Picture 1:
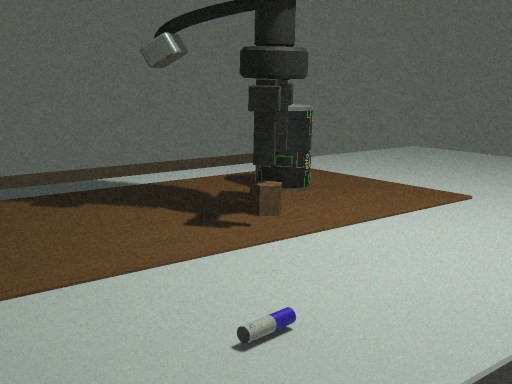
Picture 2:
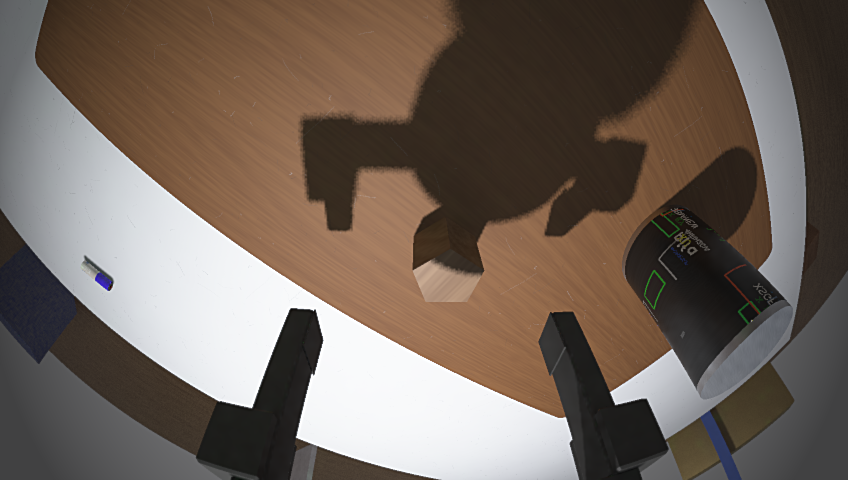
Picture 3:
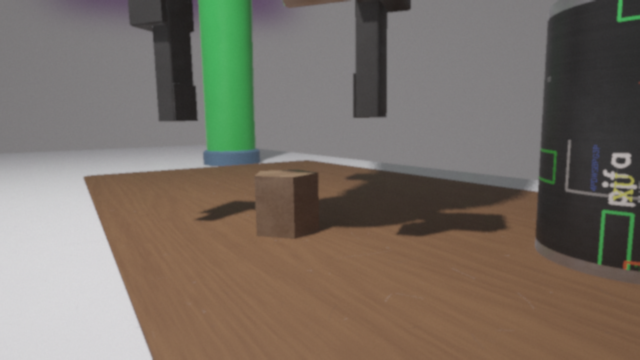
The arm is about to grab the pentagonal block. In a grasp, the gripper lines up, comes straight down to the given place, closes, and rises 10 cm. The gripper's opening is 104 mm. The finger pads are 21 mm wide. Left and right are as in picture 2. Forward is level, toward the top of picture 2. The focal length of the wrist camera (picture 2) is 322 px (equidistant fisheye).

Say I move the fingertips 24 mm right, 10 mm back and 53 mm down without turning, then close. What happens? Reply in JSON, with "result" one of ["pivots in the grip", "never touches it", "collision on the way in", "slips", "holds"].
{"result": "holds"}
